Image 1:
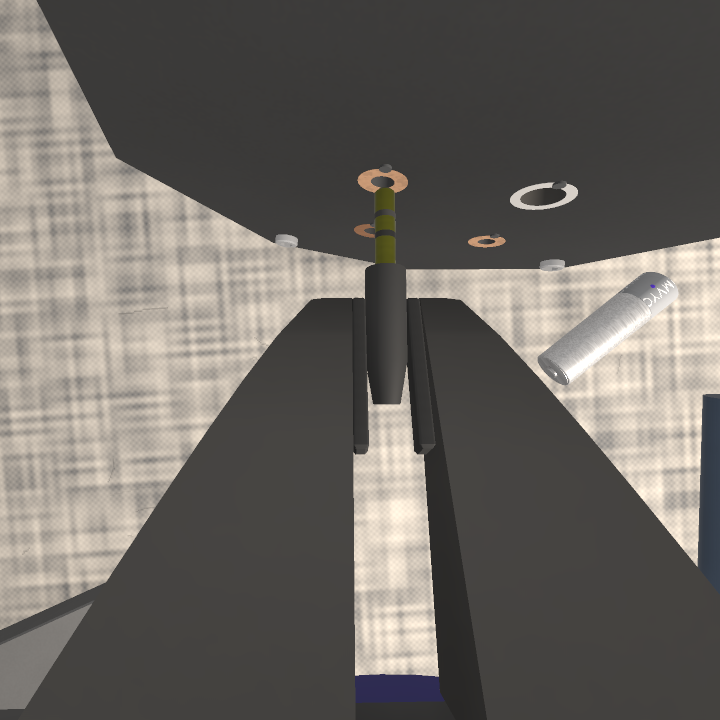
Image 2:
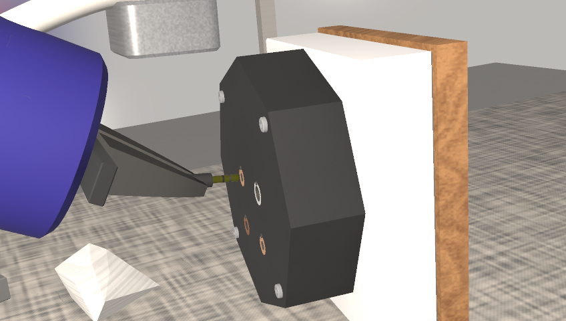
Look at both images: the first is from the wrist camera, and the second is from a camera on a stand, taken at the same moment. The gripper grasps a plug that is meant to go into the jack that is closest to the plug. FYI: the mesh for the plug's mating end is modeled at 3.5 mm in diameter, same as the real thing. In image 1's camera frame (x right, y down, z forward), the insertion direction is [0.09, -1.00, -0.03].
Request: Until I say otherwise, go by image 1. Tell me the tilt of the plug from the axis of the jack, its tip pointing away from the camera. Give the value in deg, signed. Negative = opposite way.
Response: 6
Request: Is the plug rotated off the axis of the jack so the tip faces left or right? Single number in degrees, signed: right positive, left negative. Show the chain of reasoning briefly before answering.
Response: Tip at (384, 190)
30 mm back along its center line: (386, 364)
If it were straight, that would be at (369, 364)
The difference has a component of 16.5 px right
At about 5.91 px/mm, that's 16.5 / 5.91 = 2.8 mm
Its back end leans asin(2.8 / 30) = 5° that way, so its tip points left
=> -5
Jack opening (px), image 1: (382, 181)
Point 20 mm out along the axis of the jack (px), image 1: (372, 297)
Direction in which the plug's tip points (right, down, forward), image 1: [0.00, -1.00, 0.09]
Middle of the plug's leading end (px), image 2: (238, 177)
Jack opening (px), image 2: (241, 177)
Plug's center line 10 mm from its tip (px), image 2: (218, 179)
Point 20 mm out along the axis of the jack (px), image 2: (201, 184)
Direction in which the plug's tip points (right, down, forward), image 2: [0.92, -0.07, 0.39]
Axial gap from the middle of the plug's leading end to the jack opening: 1.6 mm
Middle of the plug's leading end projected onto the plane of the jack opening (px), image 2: (241, 177)
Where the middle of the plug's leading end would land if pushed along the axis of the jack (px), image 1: (385, 181)
